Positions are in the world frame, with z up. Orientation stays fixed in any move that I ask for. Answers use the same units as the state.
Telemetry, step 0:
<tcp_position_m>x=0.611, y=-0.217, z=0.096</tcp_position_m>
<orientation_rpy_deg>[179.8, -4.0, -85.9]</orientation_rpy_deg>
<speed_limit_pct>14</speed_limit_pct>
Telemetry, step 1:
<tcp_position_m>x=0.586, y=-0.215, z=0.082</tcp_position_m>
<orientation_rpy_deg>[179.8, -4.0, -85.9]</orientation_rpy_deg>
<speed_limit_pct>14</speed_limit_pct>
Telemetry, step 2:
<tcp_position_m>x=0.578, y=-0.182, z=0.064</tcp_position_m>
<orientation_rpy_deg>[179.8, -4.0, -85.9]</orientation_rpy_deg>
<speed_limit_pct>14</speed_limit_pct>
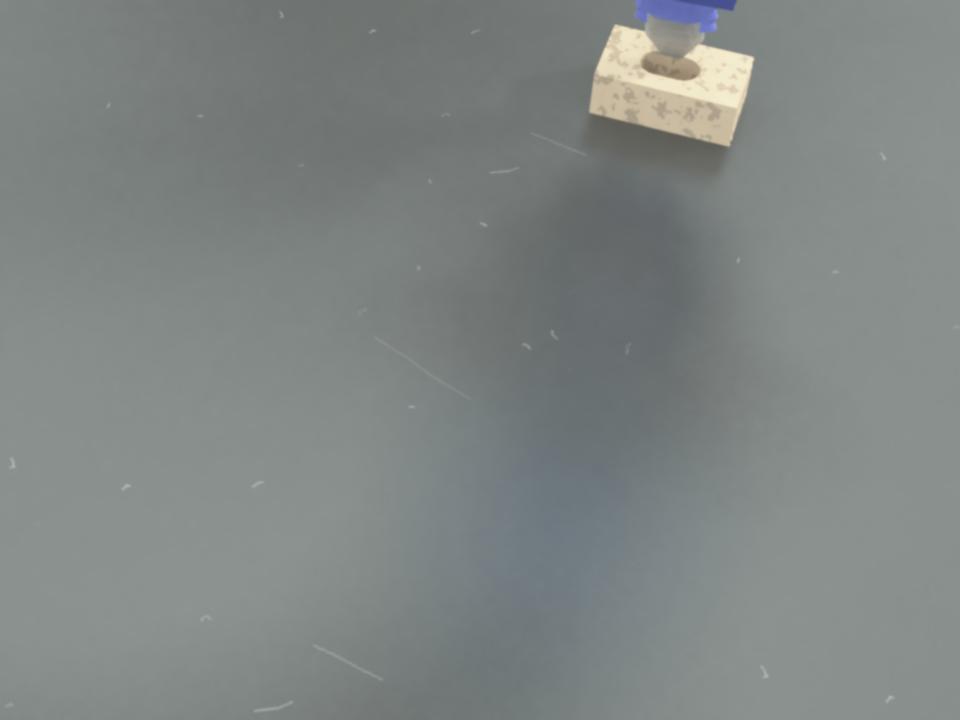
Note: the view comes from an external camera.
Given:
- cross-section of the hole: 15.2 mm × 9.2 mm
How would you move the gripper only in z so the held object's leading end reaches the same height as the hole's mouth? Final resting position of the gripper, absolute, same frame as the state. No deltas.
x=0.578, y=-0.182, z=0.061
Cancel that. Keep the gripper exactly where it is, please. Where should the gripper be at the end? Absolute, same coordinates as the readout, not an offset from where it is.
x=0.578, y=-0.182, z=0.064
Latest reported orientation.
[179.8, -4.0, -85.9]
